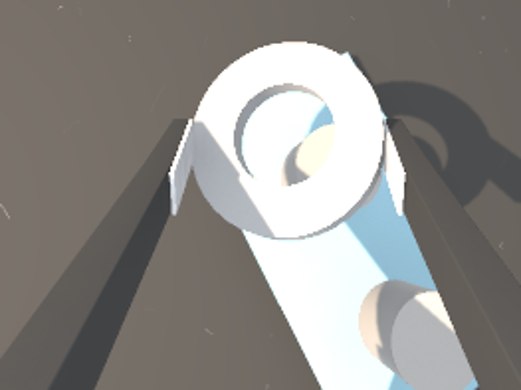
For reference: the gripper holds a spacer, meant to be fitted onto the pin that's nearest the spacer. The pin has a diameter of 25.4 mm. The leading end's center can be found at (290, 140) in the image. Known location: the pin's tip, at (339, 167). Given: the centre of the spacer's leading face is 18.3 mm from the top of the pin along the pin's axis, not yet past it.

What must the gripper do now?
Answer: Swing the spacer's rear end 22° to the right and 7° toward the bottom of the picture, pivoting on its leading end. Move the spacer 17 mm to the right and 5 mm toward the bottom of the picture. Then push it straight on.

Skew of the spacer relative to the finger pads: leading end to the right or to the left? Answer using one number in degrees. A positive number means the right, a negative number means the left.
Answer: 15

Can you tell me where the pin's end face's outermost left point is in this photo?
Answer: (295, 167)

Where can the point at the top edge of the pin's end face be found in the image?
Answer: (338, 123)

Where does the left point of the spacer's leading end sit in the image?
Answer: (201, 147)

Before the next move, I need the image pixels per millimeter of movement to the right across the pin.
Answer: 3.4

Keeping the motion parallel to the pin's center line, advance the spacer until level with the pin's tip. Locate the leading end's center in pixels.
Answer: (281, 148)
